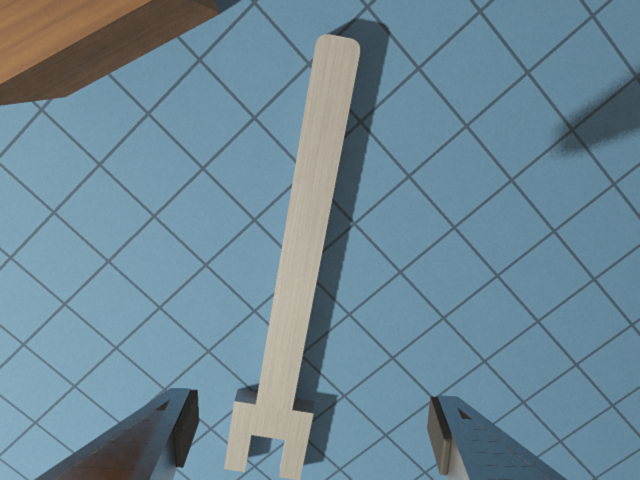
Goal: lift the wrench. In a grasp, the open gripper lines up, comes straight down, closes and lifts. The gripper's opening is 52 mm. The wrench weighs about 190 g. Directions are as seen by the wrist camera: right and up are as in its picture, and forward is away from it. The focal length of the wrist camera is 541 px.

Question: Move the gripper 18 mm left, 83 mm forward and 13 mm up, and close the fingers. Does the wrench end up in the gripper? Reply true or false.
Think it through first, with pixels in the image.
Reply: Open fingertips: [201, 305] and [338, 309]
Their height above the table: 4 mm
Way in: clear.
The fingers overlap it by 4 mm from their tips.
Width at the pads: 15 mm
Once gripped, the pads press on it about 5° from head-on.
Weight: about 190 g
Center of mass: [292, 299], 3 mm horizontally from the middle of where it's gripped
The pads can hold that.
Answer: true
